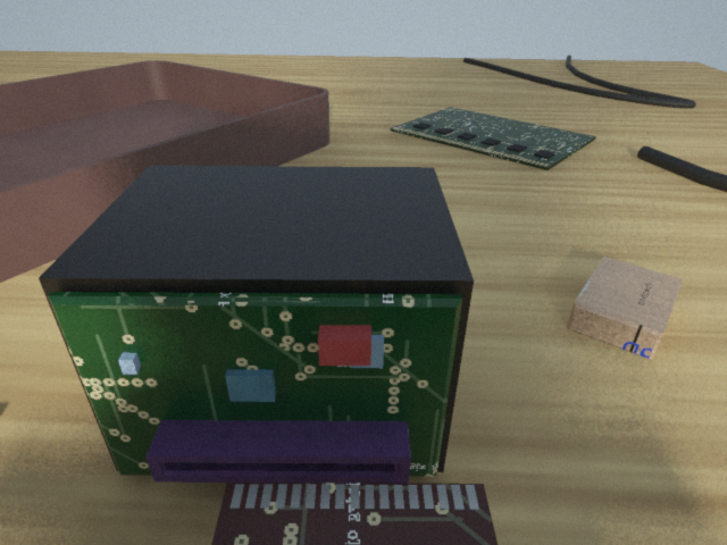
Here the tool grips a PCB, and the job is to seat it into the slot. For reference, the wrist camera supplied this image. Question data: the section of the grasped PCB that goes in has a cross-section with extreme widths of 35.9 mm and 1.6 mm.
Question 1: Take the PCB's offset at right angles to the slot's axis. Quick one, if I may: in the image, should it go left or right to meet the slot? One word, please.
left
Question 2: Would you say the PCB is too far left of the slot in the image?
No
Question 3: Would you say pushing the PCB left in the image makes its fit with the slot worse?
No
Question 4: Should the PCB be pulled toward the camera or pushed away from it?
pushed
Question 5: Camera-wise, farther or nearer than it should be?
Nearer
